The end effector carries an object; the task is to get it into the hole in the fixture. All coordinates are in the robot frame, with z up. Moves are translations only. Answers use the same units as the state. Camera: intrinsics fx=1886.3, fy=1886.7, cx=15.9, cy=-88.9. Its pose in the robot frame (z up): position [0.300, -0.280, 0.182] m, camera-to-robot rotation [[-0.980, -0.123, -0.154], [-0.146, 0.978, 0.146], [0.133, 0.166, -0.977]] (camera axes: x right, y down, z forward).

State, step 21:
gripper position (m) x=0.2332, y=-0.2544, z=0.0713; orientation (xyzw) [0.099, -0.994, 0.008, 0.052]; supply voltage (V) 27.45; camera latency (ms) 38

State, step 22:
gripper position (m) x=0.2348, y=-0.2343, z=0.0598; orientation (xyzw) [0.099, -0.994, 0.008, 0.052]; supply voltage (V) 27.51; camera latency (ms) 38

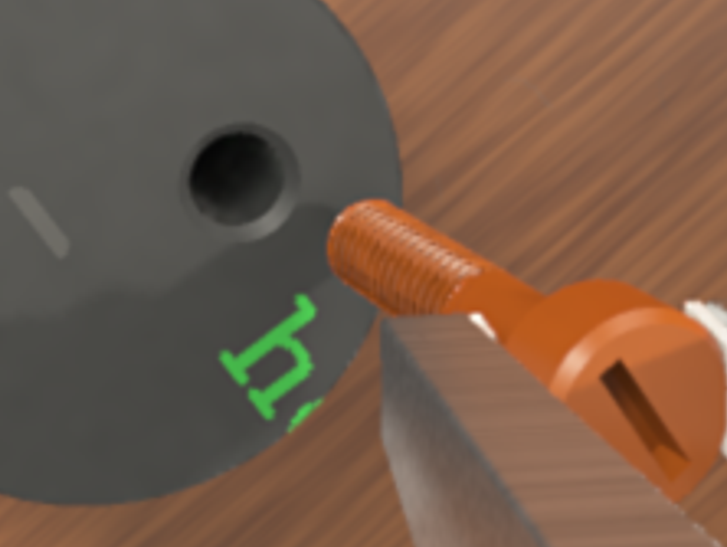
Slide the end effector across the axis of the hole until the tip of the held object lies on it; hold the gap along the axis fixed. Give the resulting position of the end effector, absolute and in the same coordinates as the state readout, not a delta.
x=0.2452, y=-0.2368, z=0.0598

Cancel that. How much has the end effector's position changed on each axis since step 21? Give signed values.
x=0.0016, y=0.0201, z=-0.0115

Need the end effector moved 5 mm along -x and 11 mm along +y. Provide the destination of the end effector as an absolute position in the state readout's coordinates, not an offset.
x=0.2298, y=-0.2233, z=0.0598
